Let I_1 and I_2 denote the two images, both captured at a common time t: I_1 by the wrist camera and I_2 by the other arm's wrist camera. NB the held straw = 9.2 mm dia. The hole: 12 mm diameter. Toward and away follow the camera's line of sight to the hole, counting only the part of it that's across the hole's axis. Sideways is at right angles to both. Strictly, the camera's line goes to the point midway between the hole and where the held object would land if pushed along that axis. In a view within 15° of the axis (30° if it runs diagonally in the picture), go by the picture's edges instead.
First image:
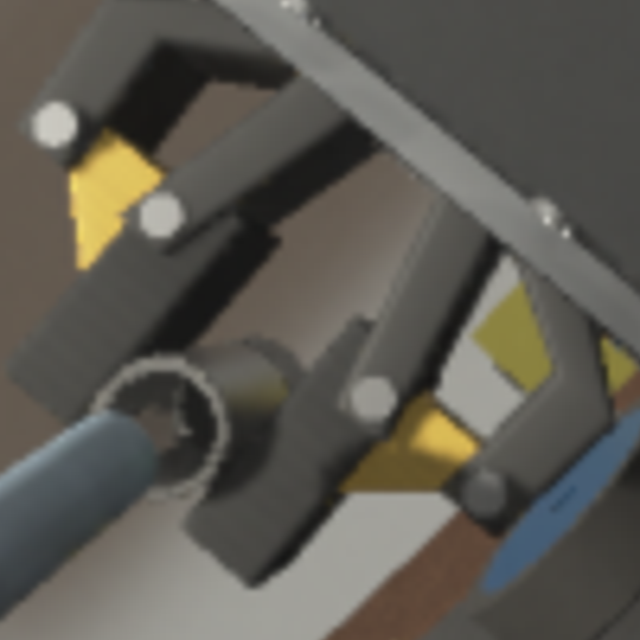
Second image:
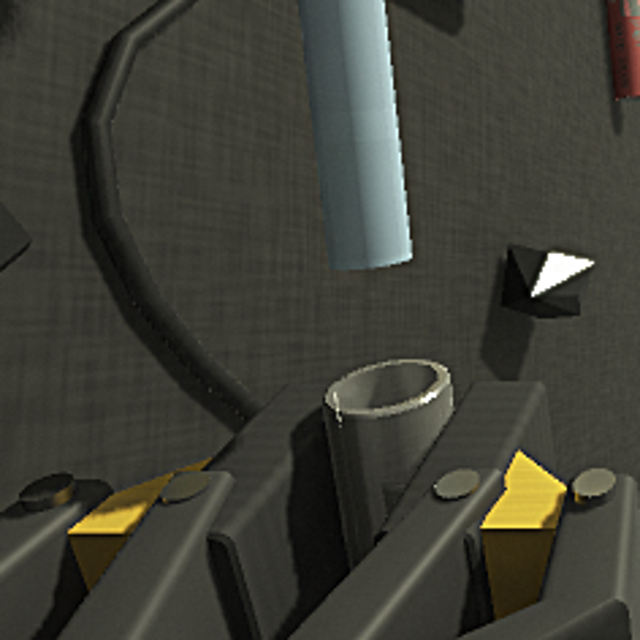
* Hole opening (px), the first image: (159, 429)
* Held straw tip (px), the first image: (110, 461)
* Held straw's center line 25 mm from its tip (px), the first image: (5, 541)
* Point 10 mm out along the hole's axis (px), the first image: (132, 439)
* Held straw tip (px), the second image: (371, 261)
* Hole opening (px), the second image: (387, 384)
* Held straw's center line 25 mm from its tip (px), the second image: (348, 58)
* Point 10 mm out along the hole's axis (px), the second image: (376, 312)
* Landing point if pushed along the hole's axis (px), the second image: (388, 379)
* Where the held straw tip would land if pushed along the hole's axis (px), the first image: (154, 444)
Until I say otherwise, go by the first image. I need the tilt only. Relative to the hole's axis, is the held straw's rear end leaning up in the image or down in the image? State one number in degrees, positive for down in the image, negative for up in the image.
7
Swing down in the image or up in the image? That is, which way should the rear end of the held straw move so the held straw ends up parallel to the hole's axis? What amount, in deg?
Up, 7°
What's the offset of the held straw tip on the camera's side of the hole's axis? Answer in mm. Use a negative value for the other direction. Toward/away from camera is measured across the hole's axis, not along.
-1
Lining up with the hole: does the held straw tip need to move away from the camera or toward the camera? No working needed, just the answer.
Toward
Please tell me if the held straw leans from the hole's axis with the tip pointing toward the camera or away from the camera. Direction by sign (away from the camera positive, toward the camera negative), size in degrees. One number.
-6
